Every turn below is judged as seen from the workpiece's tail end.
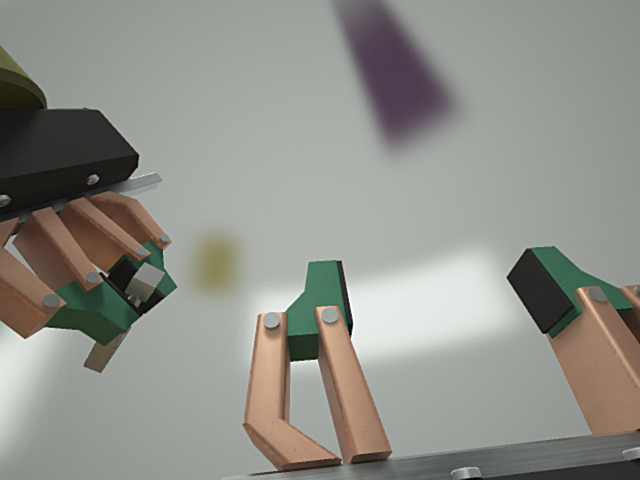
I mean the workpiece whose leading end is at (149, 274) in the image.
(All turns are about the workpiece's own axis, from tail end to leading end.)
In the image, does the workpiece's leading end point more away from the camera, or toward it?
toward
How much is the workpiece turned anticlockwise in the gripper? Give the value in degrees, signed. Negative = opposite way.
-15.7
